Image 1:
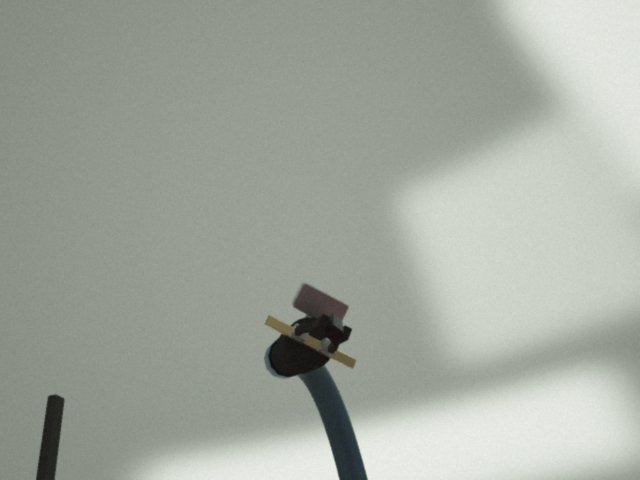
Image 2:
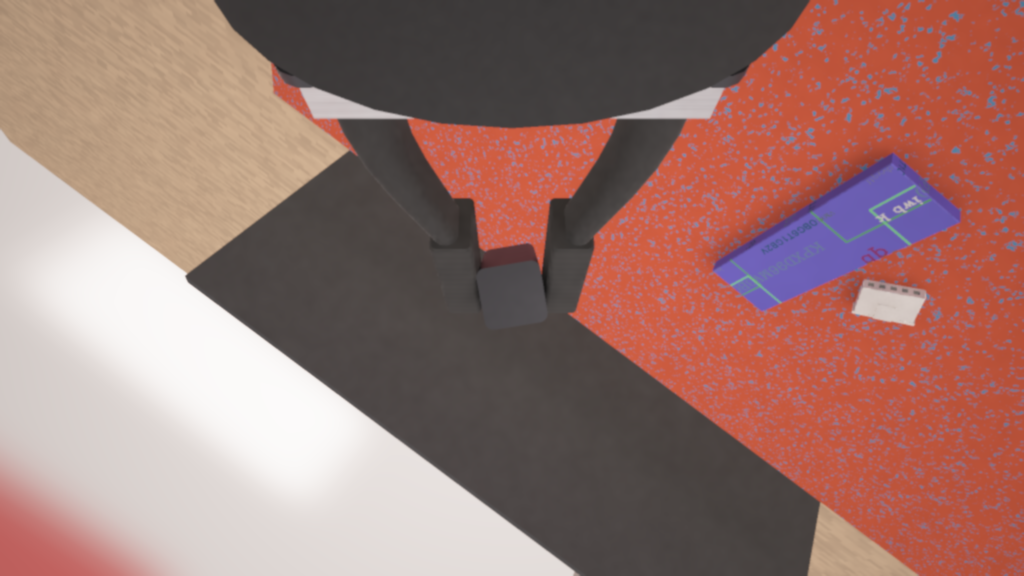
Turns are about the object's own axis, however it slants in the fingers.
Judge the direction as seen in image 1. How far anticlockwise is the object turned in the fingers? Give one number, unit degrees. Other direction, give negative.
-10
